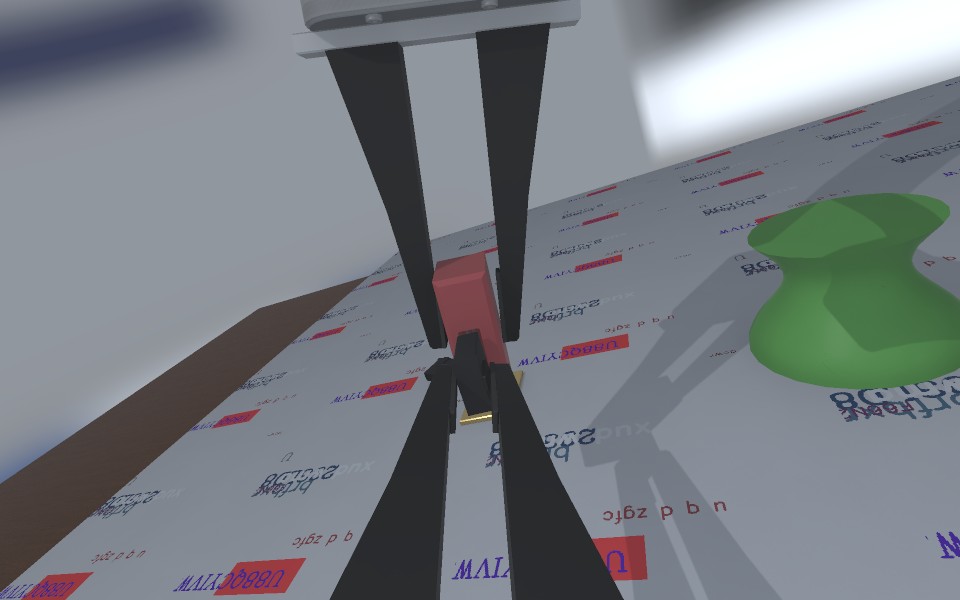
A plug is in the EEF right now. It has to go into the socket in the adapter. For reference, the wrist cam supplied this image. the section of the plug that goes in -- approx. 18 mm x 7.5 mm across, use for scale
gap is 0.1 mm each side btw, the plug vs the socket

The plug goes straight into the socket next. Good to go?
Not yet. Turn the plug 3 degrees clockwise, as seen from its tail end. Then guide it straight in.
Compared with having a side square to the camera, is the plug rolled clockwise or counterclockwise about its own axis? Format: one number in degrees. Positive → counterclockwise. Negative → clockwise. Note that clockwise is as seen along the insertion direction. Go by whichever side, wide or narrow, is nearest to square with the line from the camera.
+20
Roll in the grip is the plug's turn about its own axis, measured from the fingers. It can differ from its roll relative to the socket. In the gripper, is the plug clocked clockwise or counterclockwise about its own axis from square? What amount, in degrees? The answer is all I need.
16 degrees counterclockwise
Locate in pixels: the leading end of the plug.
(474, 356)
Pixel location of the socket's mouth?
(474, 352)
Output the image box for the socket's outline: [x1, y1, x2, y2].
[457, 327, 490, 376]
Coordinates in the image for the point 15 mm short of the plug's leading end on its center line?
(472, 378)
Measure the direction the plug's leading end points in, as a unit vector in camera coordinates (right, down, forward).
[0.02, -0.36, 0.93]
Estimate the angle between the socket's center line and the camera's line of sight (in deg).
29
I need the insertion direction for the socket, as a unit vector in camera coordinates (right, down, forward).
[-0.01, -0.39, 0.92]
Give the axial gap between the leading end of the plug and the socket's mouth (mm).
2
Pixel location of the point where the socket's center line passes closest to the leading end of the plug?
(474, 356)
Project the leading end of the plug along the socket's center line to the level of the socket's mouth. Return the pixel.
(474, 352)
